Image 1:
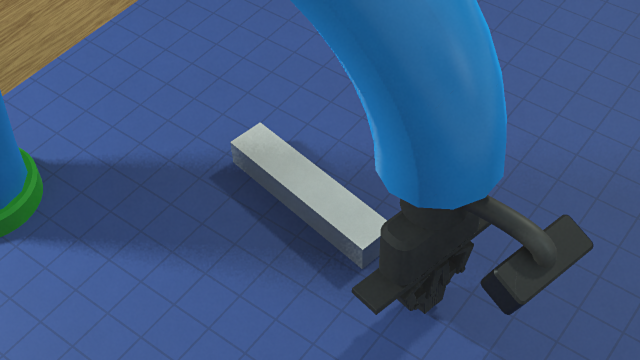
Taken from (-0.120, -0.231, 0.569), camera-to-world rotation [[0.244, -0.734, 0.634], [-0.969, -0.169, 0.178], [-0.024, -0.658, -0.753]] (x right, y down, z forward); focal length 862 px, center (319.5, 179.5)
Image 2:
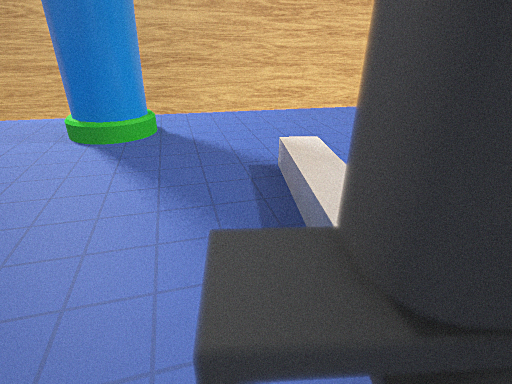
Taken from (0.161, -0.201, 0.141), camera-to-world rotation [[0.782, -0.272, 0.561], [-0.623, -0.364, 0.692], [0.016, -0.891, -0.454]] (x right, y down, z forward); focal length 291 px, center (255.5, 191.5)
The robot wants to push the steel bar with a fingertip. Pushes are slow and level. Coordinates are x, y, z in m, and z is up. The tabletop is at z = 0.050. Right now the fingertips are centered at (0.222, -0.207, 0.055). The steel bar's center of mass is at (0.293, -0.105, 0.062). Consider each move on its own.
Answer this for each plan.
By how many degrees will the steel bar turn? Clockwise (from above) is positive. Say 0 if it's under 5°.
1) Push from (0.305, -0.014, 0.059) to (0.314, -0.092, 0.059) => 38
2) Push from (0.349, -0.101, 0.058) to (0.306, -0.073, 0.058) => -31
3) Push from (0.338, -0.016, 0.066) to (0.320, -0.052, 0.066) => 0
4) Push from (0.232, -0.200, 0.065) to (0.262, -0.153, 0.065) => 0
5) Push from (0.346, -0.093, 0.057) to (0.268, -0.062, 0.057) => -56
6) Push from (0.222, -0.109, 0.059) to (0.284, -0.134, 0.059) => -30
